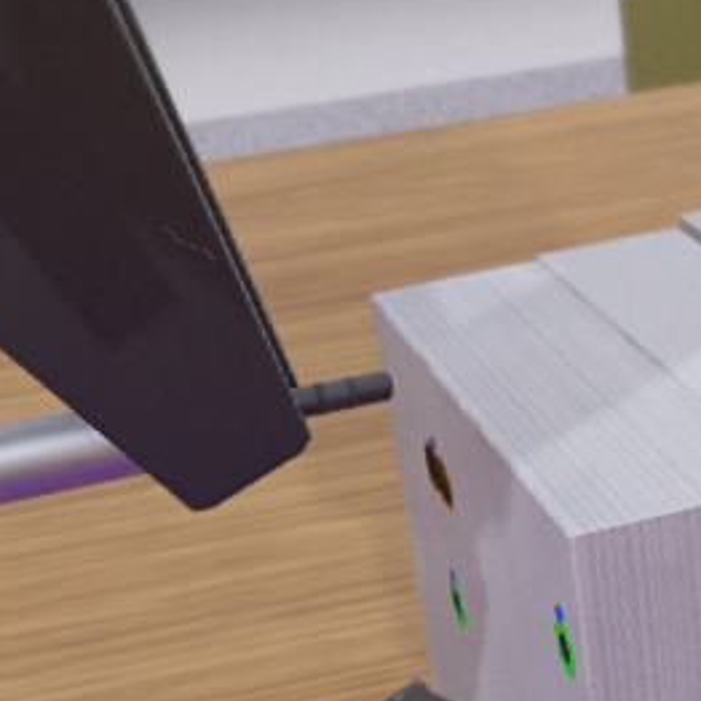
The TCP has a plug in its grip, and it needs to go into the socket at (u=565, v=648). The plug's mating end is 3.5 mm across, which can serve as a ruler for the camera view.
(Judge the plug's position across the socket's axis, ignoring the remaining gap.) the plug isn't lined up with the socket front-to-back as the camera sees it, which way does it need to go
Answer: back, away from the camera

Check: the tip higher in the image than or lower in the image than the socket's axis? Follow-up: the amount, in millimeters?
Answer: higher, 34 mm
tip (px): [391, 384]
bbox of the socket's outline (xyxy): [559, 632, 570, 665]
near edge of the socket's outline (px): [569, 649]
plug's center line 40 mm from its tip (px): [27, 459]
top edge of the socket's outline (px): [561, 632]
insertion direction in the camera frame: [0.94, -0.24, 0.26]
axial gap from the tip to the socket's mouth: 13 mm
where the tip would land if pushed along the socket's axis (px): [503, 360]
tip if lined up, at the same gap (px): [455, 677]
